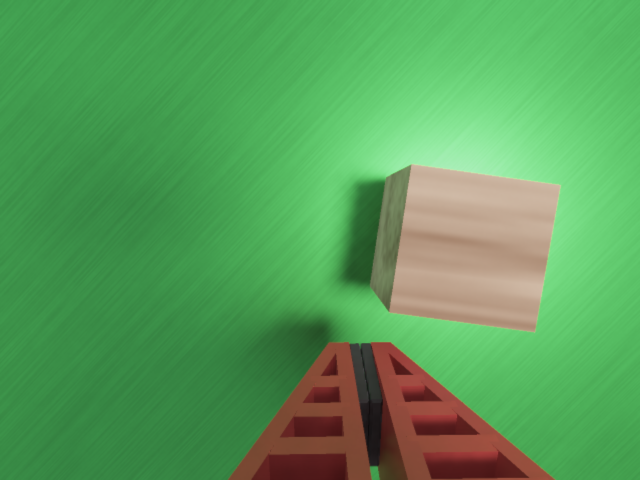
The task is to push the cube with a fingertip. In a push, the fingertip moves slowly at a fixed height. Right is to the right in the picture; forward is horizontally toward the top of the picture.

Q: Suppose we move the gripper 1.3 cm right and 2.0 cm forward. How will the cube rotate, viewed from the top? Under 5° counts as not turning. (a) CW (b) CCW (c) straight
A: a

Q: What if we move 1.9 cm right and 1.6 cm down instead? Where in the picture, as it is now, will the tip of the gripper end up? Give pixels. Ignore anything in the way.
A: (420, 349)
